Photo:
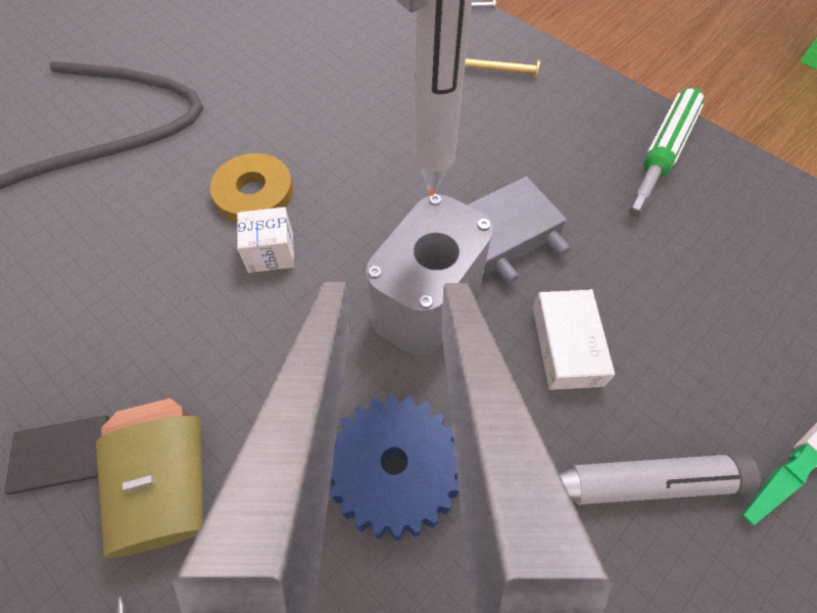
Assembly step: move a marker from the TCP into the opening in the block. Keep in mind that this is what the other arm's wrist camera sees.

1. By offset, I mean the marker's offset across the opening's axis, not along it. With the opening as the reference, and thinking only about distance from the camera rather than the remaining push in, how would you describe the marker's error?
Further from the camera than the target

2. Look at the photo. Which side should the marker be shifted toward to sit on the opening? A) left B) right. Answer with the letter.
B
